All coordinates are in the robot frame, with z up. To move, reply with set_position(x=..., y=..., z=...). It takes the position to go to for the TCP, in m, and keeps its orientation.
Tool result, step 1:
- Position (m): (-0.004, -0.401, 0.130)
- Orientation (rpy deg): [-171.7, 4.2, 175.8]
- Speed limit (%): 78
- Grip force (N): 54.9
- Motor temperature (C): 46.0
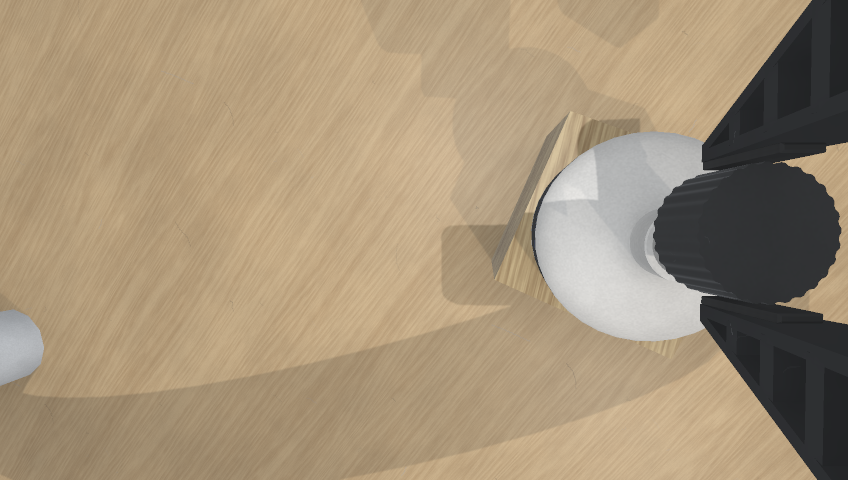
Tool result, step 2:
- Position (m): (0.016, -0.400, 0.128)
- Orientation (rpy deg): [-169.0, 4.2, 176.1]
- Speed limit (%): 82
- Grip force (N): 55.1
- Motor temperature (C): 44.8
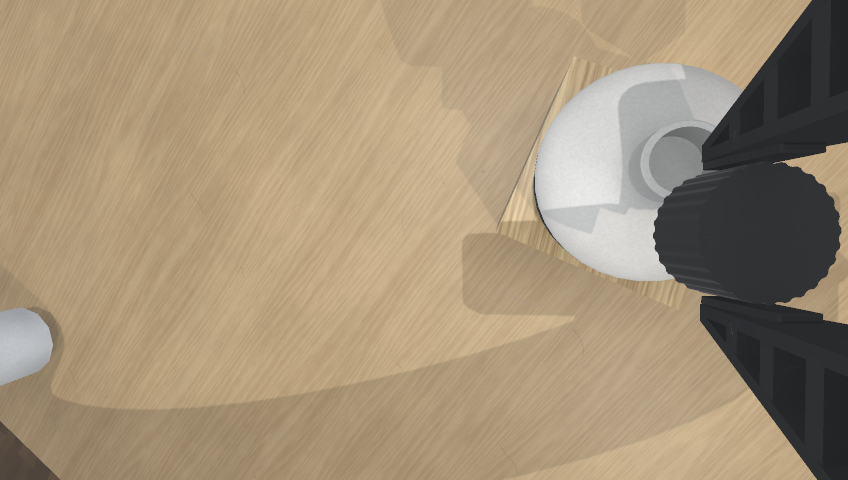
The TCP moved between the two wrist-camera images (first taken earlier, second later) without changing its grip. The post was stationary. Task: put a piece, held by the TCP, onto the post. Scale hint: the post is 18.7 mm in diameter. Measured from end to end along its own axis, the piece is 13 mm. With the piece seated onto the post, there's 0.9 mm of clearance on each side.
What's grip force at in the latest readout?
55.1 N

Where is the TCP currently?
(0.016, -0.400, 0.128)
